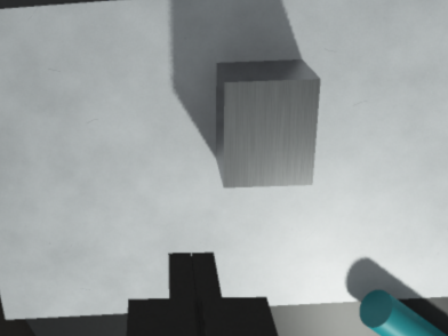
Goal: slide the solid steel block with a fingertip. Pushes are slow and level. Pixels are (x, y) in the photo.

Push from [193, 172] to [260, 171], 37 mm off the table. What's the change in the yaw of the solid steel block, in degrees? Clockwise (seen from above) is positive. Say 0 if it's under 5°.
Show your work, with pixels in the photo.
In the photo, it goes mostly right.
The center of mass is at [263, 122]. Projected to the push's height, it's at [268, 132].
The push's line passes below the center of mass.
Pushing right, below the center of mass, turns it counterclockwise.
Answer: -28
